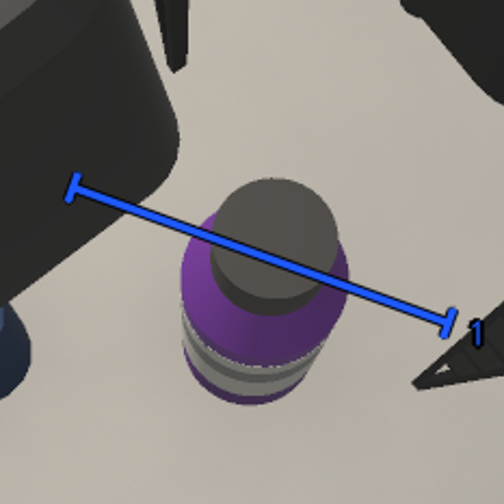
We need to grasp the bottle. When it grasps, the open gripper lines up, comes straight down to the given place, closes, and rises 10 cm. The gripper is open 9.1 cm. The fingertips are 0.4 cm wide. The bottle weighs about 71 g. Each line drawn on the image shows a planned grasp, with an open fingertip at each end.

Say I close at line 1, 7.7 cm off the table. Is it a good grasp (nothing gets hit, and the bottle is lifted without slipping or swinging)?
Yes.
